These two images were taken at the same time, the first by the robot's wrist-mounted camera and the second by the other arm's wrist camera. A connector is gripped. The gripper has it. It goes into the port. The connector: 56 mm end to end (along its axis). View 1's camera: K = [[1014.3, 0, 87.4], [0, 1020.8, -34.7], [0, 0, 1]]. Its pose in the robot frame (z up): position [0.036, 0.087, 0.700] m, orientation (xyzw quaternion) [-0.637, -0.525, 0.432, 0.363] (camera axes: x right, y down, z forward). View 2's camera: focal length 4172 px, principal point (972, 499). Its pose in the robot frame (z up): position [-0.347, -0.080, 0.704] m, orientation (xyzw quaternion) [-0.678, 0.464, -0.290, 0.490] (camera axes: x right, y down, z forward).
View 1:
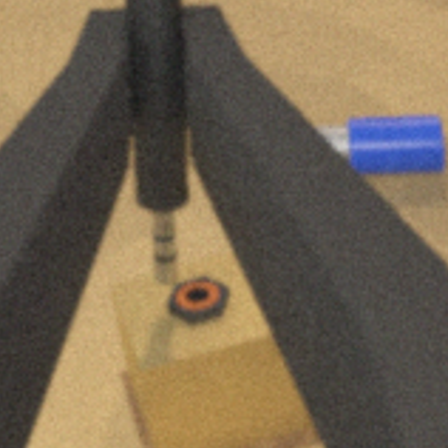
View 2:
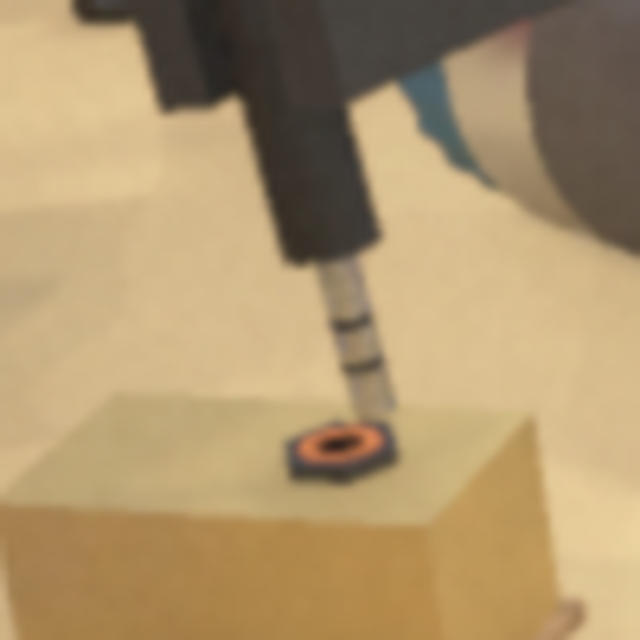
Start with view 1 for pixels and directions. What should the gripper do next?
Tilt the connector's back end 7° left, pivoting on its tip. Move the connector 4 mm right and 1 mm towards the camera. Then slide it straight in.

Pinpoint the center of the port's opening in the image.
(197, 295)

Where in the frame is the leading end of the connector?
(166, 281)

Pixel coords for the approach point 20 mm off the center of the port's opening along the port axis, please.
(176, 178)

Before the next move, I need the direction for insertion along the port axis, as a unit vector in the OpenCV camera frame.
[0.18, 0.94, 0.29]

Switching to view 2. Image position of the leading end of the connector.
(377, 417)

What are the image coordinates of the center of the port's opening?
(340, 444)

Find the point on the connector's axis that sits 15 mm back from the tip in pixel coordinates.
(329, 236)

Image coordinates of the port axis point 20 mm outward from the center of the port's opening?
(301, 205)

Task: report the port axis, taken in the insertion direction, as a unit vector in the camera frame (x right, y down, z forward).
[0.08, 0.90, 0.42]

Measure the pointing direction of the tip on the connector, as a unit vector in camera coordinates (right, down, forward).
[0.19, 0.91, 0.36]

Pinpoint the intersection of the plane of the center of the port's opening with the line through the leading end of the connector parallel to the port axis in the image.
(382, 452)

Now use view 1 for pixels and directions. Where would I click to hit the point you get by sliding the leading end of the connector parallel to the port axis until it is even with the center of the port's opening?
(169, 298)
